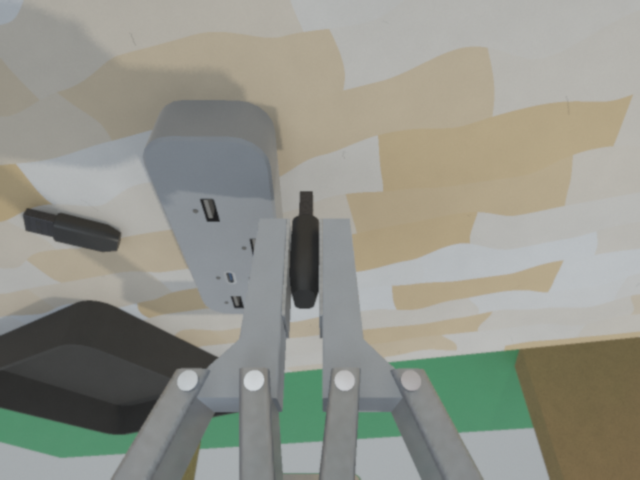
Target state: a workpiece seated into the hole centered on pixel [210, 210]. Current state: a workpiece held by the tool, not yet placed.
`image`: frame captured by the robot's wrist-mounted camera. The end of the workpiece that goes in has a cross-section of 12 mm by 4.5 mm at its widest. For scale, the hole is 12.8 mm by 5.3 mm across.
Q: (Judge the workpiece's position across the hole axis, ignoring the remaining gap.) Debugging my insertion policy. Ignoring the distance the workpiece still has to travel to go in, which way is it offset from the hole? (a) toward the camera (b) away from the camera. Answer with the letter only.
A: a
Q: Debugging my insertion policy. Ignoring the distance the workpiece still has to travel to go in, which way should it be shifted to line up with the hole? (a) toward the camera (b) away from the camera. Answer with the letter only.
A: b
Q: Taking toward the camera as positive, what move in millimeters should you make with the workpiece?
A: -16 mm
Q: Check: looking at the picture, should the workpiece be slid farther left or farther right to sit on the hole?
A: Farther left
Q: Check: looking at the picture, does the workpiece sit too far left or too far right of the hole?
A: Too far right
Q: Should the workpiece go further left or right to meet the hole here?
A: left
